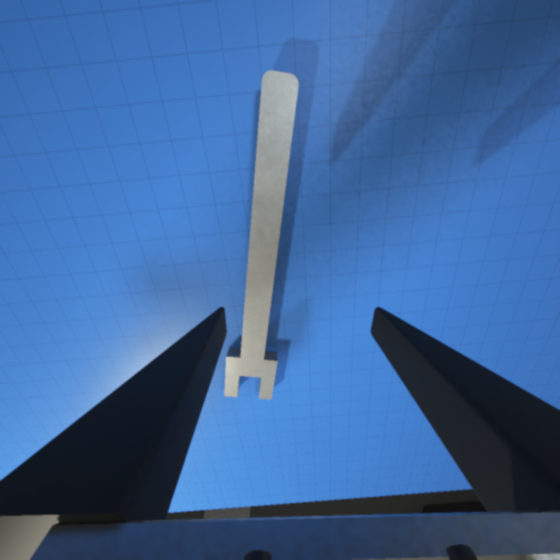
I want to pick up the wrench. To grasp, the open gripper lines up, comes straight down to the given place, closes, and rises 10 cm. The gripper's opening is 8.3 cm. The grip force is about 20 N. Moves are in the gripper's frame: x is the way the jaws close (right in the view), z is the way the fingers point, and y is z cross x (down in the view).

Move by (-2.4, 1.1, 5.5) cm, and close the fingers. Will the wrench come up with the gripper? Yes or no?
Yes

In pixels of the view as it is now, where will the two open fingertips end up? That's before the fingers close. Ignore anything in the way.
(211, 294) and (313, 294)

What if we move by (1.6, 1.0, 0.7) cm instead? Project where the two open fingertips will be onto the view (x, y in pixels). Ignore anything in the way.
(255, 328) and (390, 327)

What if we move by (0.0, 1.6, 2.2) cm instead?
(234, 323) and (355, 323)

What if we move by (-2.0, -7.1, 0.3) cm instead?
(170, 180) and (352, 183)

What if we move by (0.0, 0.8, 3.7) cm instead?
(237, 301) and (349, 301)
